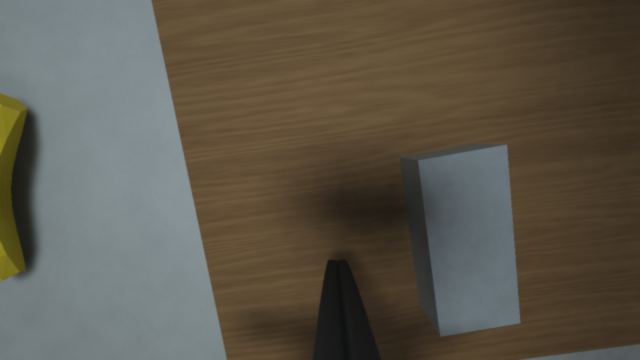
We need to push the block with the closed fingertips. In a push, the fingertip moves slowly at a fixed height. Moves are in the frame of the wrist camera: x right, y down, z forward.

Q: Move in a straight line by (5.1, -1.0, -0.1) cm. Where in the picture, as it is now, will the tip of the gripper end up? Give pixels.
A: (449, 243)

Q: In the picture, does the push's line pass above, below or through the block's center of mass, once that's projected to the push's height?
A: Through it

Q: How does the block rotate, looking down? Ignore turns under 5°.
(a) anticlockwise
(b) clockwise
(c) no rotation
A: c
